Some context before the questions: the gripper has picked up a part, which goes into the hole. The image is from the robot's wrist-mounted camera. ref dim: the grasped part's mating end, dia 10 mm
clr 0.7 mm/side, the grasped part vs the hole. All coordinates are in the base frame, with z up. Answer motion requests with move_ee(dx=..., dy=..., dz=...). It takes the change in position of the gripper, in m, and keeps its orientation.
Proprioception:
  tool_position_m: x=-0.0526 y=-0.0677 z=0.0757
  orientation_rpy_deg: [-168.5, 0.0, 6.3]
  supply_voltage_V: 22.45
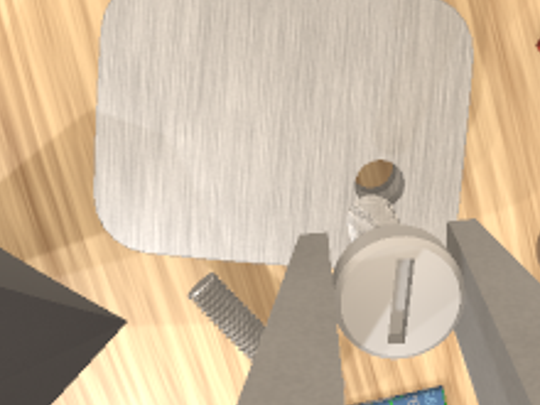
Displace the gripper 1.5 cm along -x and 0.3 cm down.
move_ee(dx=-0.0150, dy=0.0000, dz=-0.0030)
